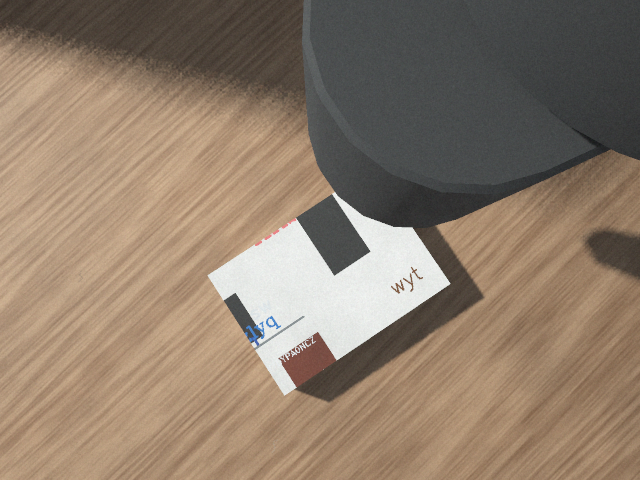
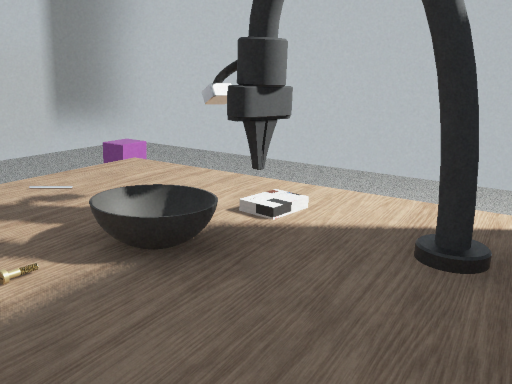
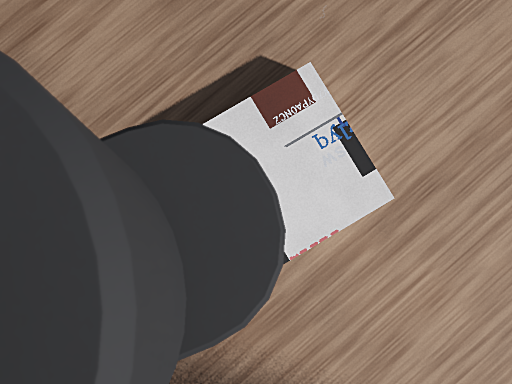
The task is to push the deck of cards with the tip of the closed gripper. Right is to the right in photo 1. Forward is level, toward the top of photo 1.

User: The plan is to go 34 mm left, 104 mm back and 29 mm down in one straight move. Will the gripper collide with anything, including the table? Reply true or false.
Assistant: false
